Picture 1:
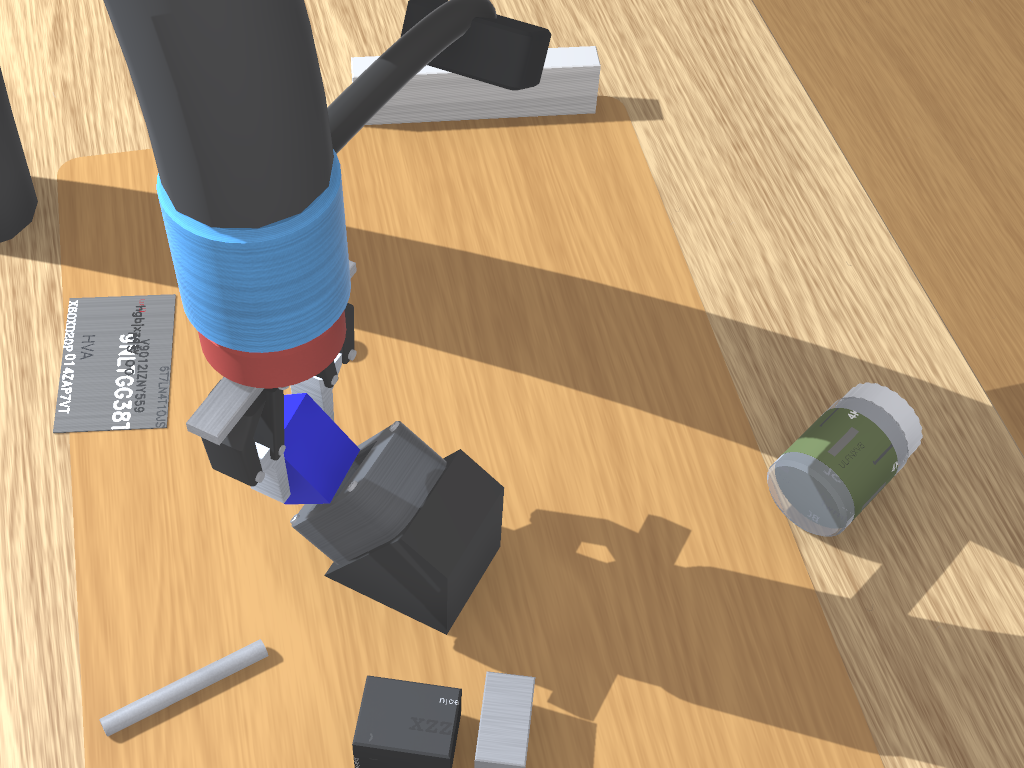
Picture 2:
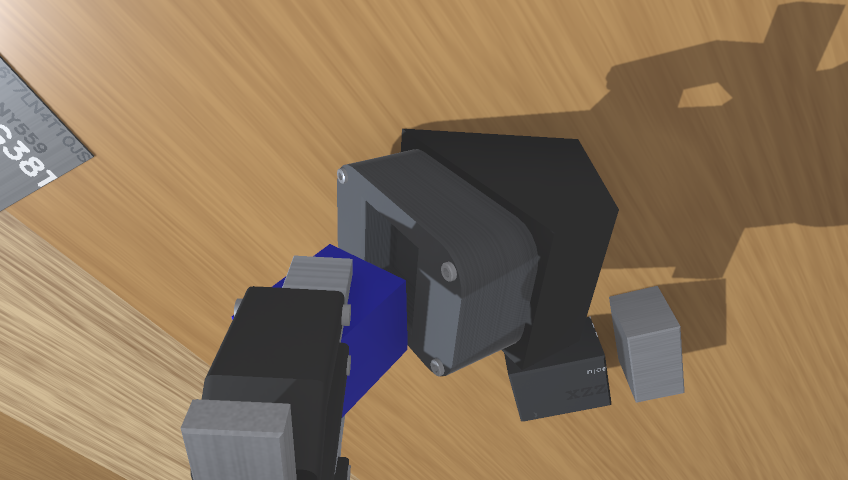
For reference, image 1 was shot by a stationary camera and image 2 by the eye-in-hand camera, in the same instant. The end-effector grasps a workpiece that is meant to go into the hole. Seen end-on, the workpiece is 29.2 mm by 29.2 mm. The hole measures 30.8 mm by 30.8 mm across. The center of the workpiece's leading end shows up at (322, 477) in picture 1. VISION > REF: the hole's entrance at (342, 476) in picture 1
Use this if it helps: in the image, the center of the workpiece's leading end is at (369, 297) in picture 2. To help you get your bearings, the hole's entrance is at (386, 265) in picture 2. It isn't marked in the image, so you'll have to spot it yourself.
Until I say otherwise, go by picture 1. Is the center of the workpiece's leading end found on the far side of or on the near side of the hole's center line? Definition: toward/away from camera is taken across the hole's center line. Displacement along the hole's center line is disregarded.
Near side
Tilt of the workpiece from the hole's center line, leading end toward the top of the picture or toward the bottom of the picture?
Down
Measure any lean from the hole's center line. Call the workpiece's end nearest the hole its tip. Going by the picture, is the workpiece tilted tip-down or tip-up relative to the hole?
tip-down
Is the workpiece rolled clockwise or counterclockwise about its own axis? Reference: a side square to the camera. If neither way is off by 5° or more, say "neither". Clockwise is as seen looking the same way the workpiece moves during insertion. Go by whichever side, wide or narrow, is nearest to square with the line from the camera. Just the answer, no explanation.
Counterclockwise
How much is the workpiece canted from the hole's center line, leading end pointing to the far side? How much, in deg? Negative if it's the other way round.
21.0
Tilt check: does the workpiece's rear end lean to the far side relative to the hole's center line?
No
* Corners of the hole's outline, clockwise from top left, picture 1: (345, 460), (375, 442), (339, 494), (309, 511)
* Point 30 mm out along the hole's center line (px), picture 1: (290, 432)
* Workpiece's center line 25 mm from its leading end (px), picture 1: (287, 441)
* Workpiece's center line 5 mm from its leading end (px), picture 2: (358, 306)
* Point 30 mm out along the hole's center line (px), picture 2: (296, 294)
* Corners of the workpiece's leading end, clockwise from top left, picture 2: (329, 243), (405, 280), (407, 349), (338, 311)
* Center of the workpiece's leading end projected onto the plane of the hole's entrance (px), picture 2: (390, 289)
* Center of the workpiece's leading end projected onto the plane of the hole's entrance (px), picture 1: (335, 488)
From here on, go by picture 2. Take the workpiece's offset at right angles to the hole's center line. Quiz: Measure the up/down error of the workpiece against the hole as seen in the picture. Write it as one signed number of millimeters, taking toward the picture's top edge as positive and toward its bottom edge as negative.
-8 mm
